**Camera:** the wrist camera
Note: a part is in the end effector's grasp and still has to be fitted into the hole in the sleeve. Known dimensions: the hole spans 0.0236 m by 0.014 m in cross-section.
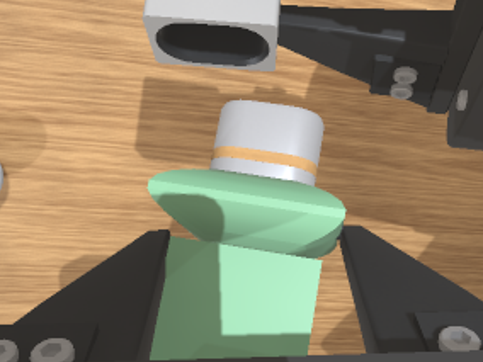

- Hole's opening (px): (212, 45)
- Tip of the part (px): (273, 114)
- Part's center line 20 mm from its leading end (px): (257, 201)
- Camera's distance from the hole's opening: 13.5 cm
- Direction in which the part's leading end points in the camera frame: [0.17, -0.97, 0.19]
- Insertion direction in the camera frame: [0.07, -0.96, 0.27]
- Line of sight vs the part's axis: 69°
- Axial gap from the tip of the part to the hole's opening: 14.7 mm
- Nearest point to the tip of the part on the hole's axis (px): (206, 104)
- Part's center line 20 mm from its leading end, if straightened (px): (266, 200)
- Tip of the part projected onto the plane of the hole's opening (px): (277, 56)
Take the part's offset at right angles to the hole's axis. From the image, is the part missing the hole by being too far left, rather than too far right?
No
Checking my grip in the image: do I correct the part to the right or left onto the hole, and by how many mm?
Left, 14.8 mm
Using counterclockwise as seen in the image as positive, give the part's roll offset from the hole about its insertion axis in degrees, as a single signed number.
5
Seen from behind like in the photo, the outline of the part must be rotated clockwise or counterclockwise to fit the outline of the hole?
clockwise
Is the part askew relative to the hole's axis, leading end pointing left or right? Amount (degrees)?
5° right
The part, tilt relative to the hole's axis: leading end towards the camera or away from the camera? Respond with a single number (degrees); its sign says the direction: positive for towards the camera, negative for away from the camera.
5
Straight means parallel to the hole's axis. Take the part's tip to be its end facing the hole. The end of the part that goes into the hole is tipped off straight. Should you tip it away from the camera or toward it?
away
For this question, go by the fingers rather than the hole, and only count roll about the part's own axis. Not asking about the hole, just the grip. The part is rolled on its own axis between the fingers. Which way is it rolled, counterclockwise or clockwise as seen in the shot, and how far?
Counterclockwise, 5°
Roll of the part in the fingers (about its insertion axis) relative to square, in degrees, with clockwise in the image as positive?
-5°
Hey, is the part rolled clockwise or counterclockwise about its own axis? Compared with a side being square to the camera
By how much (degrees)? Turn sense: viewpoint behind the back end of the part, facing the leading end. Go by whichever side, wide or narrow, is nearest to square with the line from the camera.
7° counterclockwise
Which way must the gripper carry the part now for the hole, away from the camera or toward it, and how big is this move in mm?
Toward the camera, 1.3 mm.
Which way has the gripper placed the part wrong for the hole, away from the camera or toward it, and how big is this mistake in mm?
Away from the camera, 1.3 mm.
